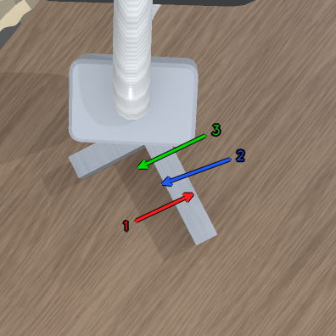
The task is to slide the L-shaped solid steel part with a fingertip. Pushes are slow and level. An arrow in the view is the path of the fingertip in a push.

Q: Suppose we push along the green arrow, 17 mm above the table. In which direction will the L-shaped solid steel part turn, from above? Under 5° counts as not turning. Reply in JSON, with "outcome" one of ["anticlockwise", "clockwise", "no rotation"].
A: {"outcome": "anticlockwise"}
